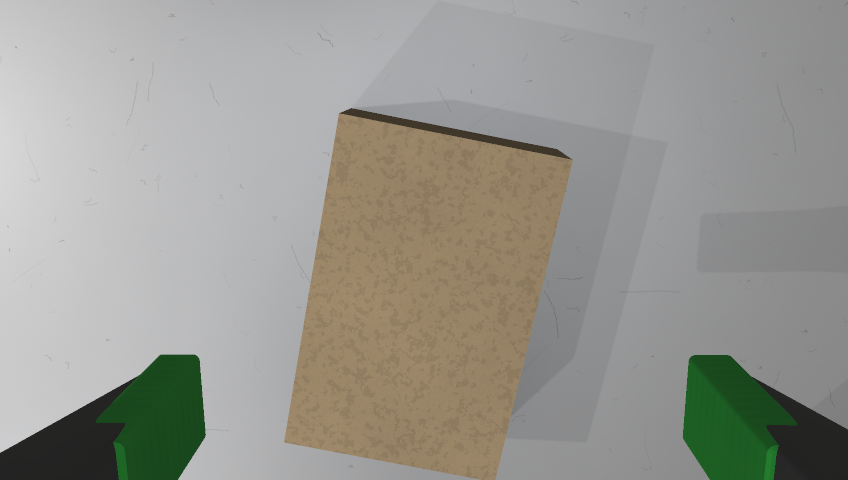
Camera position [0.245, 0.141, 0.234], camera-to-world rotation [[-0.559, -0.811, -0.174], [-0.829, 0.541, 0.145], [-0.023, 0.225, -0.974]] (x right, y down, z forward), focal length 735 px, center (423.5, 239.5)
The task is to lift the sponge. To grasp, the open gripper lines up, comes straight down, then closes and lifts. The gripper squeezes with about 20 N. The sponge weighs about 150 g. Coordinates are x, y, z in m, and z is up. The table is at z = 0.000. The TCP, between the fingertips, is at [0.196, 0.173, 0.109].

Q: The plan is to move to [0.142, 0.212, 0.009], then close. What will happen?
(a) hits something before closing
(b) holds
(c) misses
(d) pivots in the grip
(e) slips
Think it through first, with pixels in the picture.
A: Open fingertips: [303, 450] and [565, 451]
Their height above the table: 0.009 m
Way in: clear.
The fingers overlap it by 0.020 m from their tips.
They meet a corner or a slope.
That's too steep for friction to hold.
Answer: e

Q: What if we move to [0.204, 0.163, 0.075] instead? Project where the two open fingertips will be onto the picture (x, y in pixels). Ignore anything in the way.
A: [263, 280] and [654, 279]

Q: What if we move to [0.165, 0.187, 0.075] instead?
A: [282, 463] and [650, 465]

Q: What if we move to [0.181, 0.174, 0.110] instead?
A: [244, 463] and [717, 465]
